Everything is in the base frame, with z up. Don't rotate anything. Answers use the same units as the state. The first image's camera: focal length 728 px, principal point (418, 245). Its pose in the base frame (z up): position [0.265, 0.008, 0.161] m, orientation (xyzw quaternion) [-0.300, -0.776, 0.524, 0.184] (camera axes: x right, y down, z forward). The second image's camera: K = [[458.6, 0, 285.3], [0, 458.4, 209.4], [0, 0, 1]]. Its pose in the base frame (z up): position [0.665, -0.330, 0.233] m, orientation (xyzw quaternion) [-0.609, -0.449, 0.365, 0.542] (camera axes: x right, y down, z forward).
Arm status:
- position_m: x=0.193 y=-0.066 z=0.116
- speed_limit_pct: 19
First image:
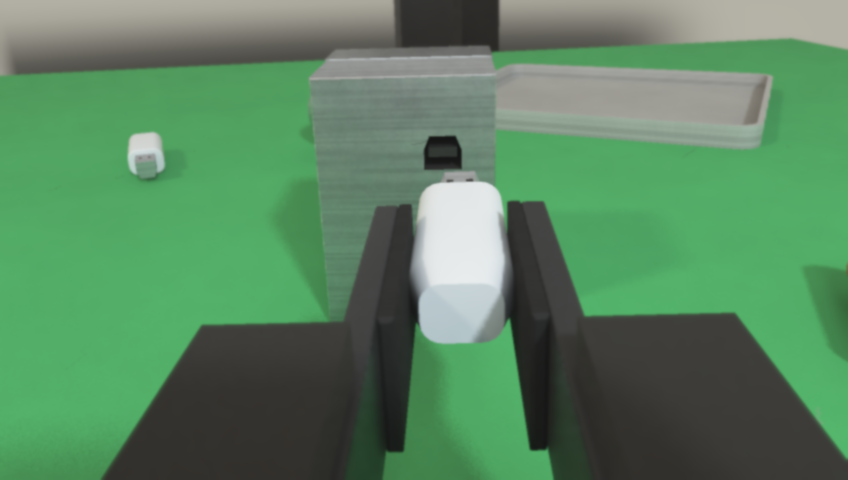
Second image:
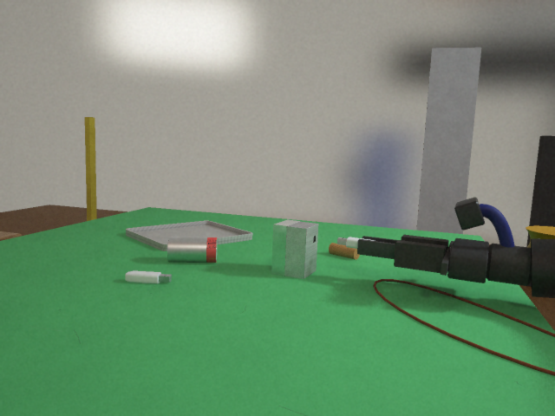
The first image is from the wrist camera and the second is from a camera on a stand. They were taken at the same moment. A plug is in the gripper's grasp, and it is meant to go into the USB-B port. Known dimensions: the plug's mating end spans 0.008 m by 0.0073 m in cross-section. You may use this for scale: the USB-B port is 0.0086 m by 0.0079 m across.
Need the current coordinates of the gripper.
x=0.193 y=-0.066 z=0.116
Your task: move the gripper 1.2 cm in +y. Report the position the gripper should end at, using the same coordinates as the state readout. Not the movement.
x=0.193 y=-0.054 z=0.116
